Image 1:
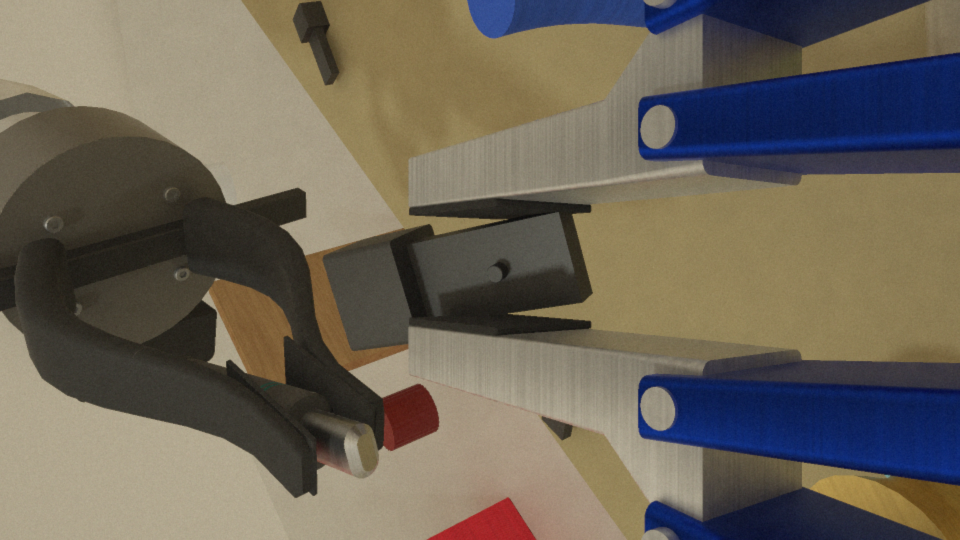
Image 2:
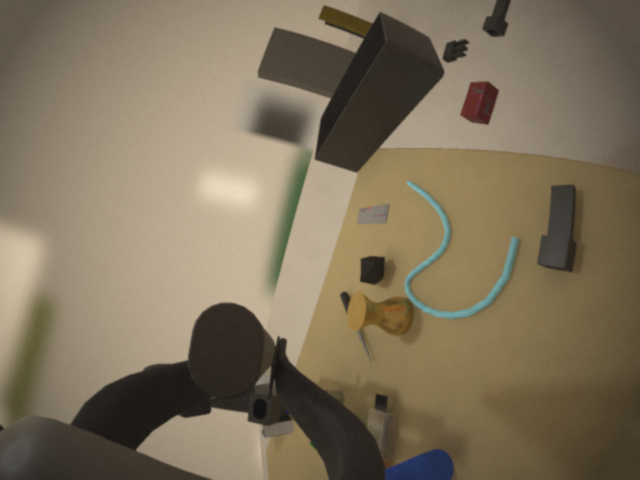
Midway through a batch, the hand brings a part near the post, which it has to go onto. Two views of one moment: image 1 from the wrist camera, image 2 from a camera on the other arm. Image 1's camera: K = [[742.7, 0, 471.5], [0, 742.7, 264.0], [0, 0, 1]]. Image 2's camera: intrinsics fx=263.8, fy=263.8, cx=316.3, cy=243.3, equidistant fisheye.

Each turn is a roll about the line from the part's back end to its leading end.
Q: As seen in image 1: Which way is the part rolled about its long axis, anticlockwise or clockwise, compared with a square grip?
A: Anticlockwise
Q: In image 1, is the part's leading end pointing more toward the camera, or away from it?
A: Away
